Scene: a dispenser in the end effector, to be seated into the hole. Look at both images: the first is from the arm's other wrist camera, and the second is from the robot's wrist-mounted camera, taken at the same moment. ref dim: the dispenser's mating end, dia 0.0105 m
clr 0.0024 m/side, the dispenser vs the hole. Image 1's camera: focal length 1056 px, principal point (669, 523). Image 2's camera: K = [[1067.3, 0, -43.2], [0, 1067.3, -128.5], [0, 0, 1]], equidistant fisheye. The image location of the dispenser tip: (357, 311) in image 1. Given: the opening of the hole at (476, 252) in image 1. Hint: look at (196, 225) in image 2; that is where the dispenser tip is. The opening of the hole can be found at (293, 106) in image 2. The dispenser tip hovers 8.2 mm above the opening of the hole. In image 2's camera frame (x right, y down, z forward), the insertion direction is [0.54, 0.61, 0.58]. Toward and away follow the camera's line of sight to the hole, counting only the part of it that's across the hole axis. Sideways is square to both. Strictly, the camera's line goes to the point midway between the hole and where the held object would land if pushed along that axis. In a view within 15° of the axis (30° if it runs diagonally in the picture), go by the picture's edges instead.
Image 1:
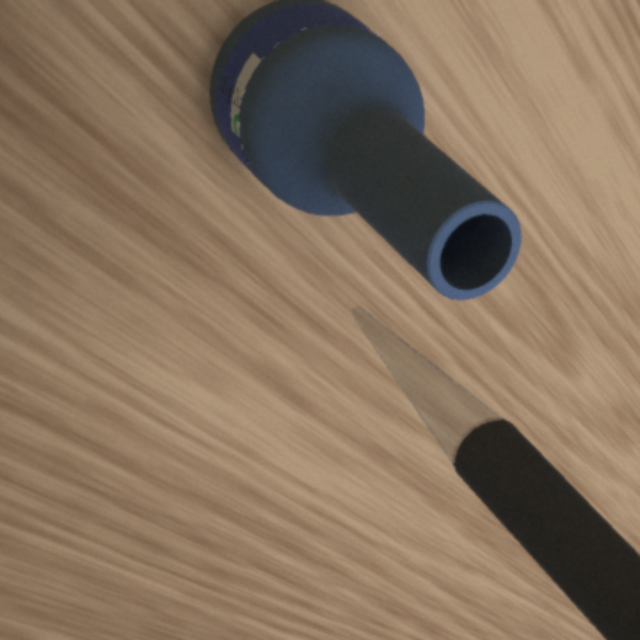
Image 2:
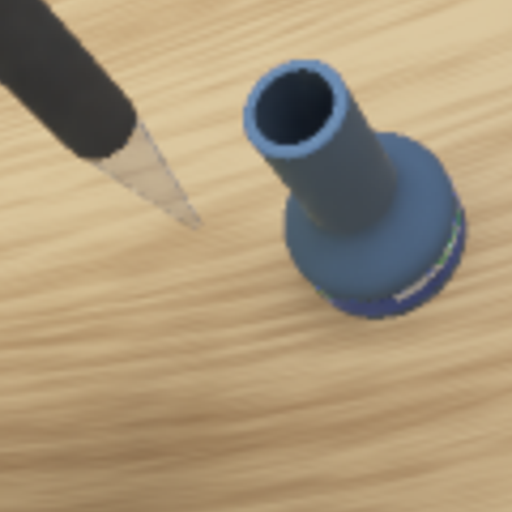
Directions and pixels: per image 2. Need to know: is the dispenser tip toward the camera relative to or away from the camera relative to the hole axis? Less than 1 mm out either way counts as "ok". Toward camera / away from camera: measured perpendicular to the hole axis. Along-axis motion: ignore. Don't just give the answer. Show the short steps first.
Image 2: tip at (196, 225), hole at (293, 106)
Image 1: tip at (357, 311), hole at (476, 252)
Let g be the gap along the axis, d the offset away from image 2's camera, and s the offset to the right in image 2
s ≈ -26.0 mm
In image 2 it looks -7.0 mm out along the axis: 0.55 g + 0.83 d + 0.1 s = -7.0
In image 1 it looks -8.0 mm out along the axis: 0.7 g - 0.29 d + 0.65 s = -8.0
Solving: g = 8.3 mm, d = -10.8 mm
Final answer: toward

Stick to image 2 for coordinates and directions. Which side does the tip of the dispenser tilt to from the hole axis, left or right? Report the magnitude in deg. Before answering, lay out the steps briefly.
Tip at (196, 225)
50 mm back along its center line: (61, 84)
If it were straight, that would be at (51, 86)
The difference has a component of 9.5 px right
At about 7.55 px/mm, that's 9.5 / 7.55 = 1.3 mm
Its back end leans asin(1.3 / 50) = 1° that way, so its tip points left
Final answer: 1° left

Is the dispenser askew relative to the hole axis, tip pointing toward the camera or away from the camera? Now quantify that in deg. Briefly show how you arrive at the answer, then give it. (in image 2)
Tip at (196, 225)
50 mm back along its center line: (61, 84)
If it were straight, that would be at (51, 86)
The difference has a component of 5.1 px toward the camera
At about 5.58 px/mm, that's 5.1 / 5.58 = 0.9 mm
Its back end leans asin(0.9 / 50) = 1° that way, so its tip points away from the camera
Final answer: 1° away
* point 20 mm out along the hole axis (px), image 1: (538, 309)
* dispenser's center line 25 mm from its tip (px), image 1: (438, 399)
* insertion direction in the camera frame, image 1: [-0.63, -0.62, 0.48]
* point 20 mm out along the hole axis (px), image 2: (255, 52)
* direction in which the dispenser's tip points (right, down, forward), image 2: [0.52, 0.61, 0.59]
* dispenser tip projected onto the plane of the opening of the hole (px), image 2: (214, 242)
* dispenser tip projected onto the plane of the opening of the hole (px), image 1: (333, 286)

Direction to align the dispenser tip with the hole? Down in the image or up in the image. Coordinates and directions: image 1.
up

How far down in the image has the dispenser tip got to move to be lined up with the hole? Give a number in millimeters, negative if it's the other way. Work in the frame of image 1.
-21.8
